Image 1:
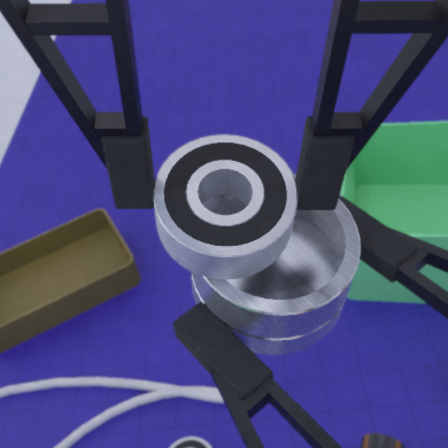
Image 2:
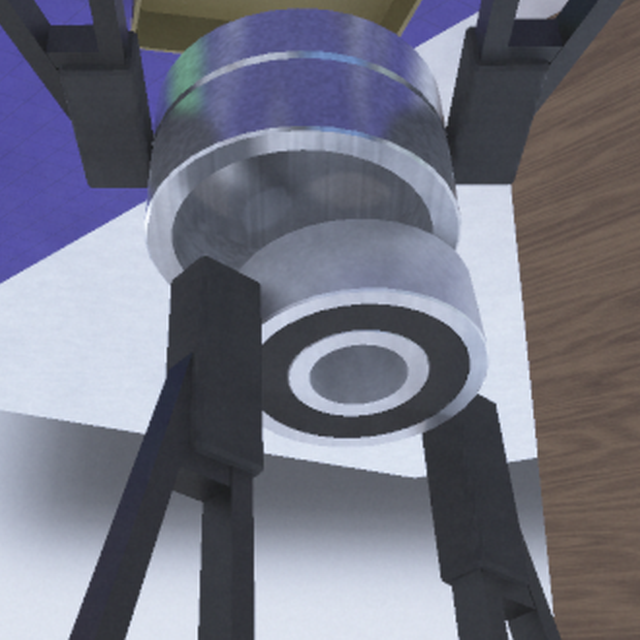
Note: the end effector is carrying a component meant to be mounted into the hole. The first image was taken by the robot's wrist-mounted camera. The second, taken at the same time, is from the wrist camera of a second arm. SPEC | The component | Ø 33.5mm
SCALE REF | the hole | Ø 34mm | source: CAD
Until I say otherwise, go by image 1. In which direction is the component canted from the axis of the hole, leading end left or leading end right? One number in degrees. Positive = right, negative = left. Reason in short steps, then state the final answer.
Leading end at [224, 216]
10 mm back along its center line: [225, 195]
If it were straight, that would be at [225, 192]
The difference has a component of 0.3 px right
At about 4.28 px/mm, that's 0.3 / 4.28 = 0.1 mm
Its rear end leans asin(0.1 / 10) = 1° that way, so its leading end points left
Answer: -1

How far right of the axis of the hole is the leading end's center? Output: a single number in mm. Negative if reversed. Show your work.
Leading end at [224, 216], hole at [274, 236]
Gap along the axis ≈ 1.9 mm
Pushed straight in, it lands at [224, 221]
Its miss has a component of 51.7 px left
Scale that way ≈ 4.09 px/mm
Offset = 51.7 / 4.09 = 12.6 mm
Answer: -12.6

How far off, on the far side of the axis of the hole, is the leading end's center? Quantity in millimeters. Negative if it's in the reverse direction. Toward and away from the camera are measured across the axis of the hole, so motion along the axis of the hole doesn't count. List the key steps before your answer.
Image 1: leading end at [224, 216], hole at [274, 236]
Image 2: leading end at [349, 304], hole at [301, 240]
Let g be the gap along the axis, d the offset away from image 1's camera, and s the offset to the right in image 1
s ≈ -12.6 mm
In image 1 it looks 2.7 mm out along the axis: 0.54 g + 0.84 d + 0.06 s = 2.7
In image 2 it looks 8.7 mm out along the axis: 0.77 g + 0.42 d - 0.48 s = 8.7
Solving: g = 1.8 mm, d = 2.9 mm
Answer: 2.9

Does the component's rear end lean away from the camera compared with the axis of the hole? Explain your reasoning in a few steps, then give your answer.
Leading end at [224, 216]
10 mm back along its center line: [225, 195]
If it were straight, that would be at [225, 192]
The difference has a component of 2.4 px toward the camera
At about 3.46 px/mm, that's 2.4 / 3.46 = 0.7 mm
Its rear end leans asin(0.7 / 10) = 4° that way, so its leading end points away from the camera
Answer: no
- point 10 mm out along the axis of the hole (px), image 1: [278, 213]
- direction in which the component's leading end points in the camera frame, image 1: [0.03, 0.57, 0.82]
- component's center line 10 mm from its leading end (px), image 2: [357, 364]
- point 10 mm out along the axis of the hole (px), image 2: [303, 303]
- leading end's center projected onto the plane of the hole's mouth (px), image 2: [348, 293]

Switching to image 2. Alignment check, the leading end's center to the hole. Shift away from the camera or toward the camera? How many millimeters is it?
11.6 mm toward

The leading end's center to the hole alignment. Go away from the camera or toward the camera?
toward
